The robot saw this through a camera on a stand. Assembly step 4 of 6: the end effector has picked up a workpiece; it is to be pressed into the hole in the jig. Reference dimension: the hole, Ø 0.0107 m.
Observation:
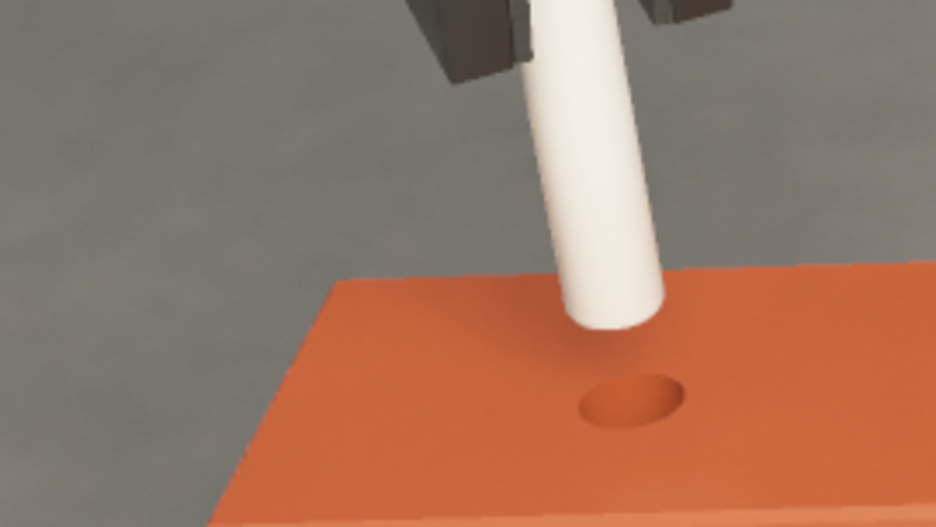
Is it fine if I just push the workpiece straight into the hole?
Yes. It's lined up and straight, so push it straight in.

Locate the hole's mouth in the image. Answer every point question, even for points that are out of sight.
(631, 401)

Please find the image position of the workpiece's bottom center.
(616, 307)

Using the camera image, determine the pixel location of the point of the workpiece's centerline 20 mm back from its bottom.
(584, 129)

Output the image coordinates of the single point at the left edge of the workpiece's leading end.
(571, 315)

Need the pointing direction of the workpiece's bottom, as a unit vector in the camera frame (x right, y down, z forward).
[0.05, 0.86, 0.51]

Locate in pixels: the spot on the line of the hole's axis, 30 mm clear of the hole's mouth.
(583, 138)

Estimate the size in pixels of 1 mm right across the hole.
10.1

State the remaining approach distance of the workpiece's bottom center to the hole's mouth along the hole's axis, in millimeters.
11.0 mm

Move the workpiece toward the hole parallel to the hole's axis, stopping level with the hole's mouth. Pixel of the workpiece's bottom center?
(633, 401)

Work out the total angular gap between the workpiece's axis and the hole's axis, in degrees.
0.0
